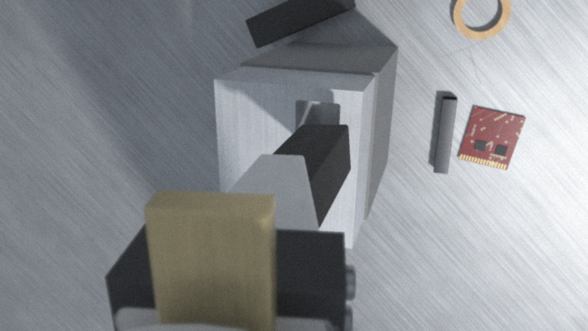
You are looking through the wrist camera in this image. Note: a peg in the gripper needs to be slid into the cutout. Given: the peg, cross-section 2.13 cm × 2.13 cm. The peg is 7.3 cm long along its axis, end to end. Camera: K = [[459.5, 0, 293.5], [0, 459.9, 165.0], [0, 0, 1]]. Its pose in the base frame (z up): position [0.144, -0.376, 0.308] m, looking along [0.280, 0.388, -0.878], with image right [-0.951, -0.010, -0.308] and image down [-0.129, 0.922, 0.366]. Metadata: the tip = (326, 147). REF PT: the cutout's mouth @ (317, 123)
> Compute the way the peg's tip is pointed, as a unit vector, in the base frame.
[0.00, 0.00, -1.00]
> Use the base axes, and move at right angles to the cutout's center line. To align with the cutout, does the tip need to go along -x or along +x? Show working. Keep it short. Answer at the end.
Move right ≈ -9.4 mm, along [-1.00, -0.01, 0.00]
Move toward the bottom of the picture ≈ -4.0 mm, along [-0.01, 1.00, 0.00]
x: -9.4 × -1.0 + -4.0 × -0.01 = 9.4 mm
=> +x
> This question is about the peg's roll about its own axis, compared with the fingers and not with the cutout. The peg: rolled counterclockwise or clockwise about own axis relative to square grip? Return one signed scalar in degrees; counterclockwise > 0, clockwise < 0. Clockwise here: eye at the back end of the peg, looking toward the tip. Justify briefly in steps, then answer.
Across its tip, its midline runs from (304, 147) to (348, 147)
Square in the fingers, that would run from (304, 144) to (348, 150)
So it's rolled about 7° counterclockwise
=> 7
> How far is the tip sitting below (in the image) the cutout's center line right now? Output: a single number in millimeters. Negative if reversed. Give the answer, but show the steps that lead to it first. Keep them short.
Tip at (326, 147), cutout at (317, 123)
Gap along the axis ≈ 19.2 mm
Pushed straight in, it lands at (336, 133)
Its miss has a component of 8.0 px toward the bottom of the picture
Scale that way ≈ 2.02 px/mm
Offset = 8.0 / 2.02 = 4.0 mm
=> 4.0
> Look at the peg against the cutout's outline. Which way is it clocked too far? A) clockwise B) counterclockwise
B
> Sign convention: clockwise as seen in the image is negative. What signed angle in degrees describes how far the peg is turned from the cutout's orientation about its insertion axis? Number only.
7
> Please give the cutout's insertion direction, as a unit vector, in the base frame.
[0.00, 0.00, -1.00]
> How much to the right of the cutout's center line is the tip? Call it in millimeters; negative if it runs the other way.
9.4
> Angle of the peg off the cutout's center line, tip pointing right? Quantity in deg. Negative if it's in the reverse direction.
0
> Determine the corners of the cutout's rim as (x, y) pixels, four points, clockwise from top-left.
(295, 99), (340, 103), (338, 147), (295, 142)
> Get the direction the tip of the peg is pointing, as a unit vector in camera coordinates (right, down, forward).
[0.31, -0.37, 0.88]
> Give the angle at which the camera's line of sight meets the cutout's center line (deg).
23
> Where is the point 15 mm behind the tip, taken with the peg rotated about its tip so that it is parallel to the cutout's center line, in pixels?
(317, 159)
